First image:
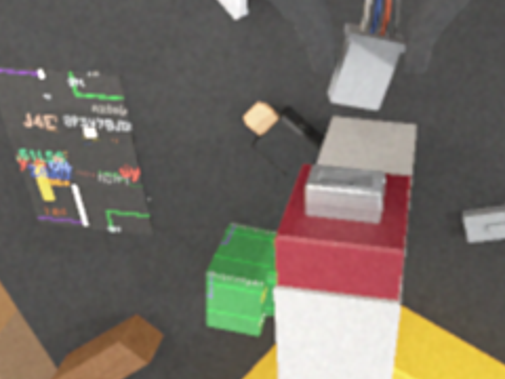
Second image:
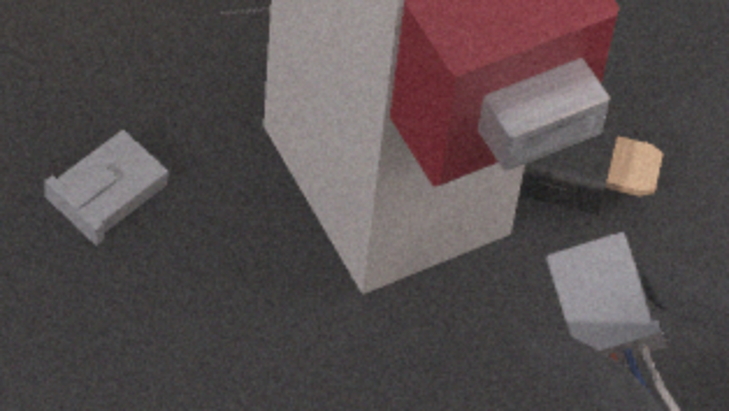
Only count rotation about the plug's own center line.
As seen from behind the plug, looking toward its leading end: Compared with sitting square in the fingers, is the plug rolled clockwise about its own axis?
no
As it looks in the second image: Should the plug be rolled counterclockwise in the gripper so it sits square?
no
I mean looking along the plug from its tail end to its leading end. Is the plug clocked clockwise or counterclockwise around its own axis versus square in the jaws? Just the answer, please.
counterclockwise
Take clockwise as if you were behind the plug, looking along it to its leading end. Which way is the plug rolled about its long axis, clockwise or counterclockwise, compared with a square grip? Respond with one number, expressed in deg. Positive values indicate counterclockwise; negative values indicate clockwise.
12
